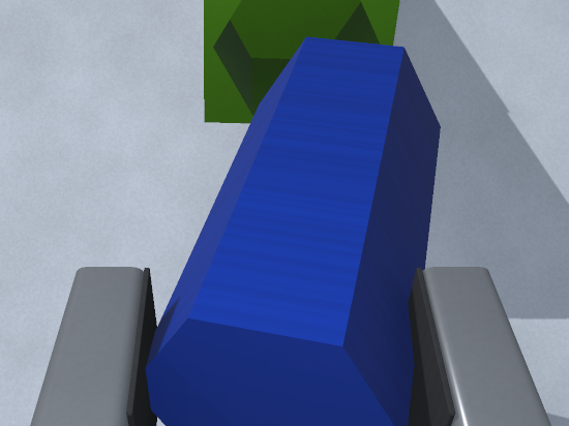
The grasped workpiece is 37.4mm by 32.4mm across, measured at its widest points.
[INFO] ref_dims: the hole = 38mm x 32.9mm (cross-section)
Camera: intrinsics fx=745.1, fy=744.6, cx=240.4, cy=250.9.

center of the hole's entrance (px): (298, 49)

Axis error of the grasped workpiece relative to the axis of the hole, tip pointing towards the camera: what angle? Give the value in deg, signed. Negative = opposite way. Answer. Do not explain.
2

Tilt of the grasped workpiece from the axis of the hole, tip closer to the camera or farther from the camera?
closer
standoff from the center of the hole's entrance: 2.04 cm

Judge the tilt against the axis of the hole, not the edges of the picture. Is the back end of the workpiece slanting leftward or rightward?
It slants leftward.

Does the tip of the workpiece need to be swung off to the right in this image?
No.

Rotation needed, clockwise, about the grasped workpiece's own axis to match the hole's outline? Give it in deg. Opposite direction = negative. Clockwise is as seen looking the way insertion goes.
2
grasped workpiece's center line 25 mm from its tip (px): (327, 186)
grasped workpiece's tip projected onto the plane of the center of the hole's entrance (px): (337, 75)

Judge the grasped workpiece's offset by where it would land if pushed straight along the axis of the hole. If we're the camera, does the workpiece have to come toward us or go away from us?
toward us

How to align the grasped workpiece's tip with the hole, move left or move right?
left
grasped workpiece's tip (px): (347, 115)
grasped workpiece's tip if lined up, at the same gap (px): (304, 86)
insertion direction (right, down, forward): [0.00, -0.59, 0.81]
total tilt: 16°
